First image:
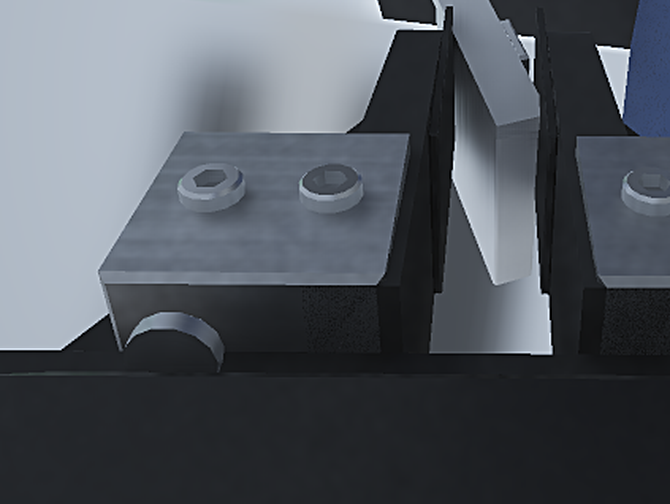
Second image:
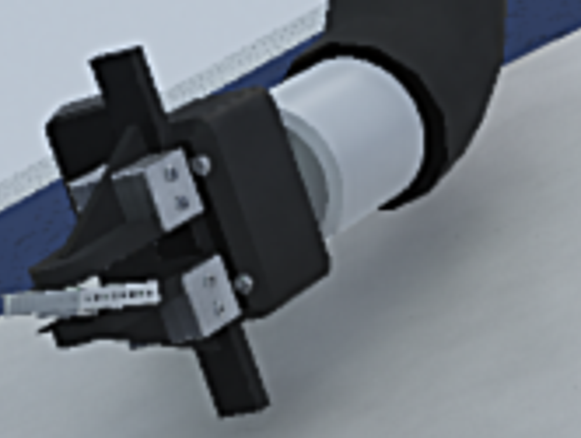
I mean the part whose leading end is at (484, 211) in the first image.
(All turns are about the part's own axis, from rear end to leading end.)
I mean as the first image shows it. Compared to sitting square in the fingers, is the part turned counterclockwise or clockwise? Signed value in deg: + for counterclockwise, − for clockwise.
19
